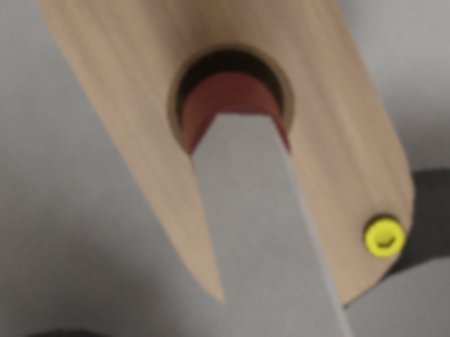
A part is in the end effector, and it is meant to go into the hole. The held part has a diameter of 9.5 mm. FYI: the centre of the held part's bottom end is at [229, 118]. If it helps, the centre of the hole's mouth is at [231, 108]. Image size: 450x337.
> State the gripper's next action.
It's lined up and straight, so push it straight in.
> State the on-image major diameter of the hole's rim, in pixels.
111
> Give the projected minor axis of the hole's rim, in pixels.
109
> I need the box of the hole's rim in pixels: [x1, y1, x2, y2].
[175, 52, 285, 162]
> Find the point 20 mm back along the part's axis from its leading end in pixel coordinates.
[254, 202]
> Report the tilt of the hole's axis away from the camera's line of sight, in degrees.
21.5
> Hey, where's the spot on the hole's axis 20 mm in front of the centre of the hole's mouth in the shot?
[256, 192]
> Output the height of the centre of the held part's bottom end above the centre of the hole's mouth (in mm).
1.6
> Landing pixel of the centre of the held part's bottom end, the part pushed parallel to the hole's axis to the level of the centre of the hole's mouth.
[228, 111]
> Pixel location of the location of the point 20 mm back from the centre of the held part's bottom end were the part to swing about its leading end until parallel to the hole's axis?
[255, 203]
